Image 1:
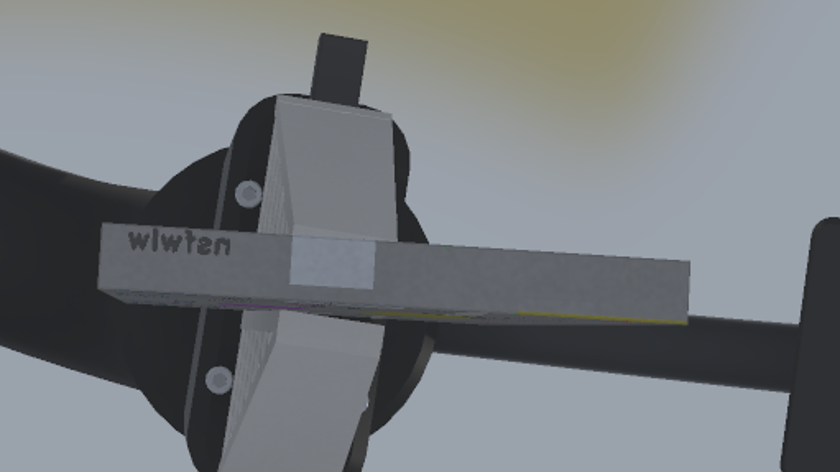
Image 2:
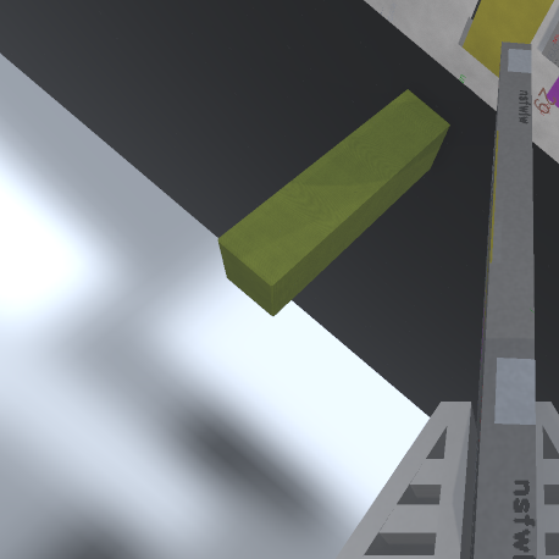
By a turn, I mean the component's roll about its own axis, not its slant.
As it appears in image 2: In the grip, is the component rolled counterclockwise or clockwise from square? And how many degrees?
5° clockwise
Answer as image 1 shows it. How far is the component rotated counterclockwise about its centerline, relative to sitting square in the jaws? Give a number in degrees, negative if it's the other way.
+5
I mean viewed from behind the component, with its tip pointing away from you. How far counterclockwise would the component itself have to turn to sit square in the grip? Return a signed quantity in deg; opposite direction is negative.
+5
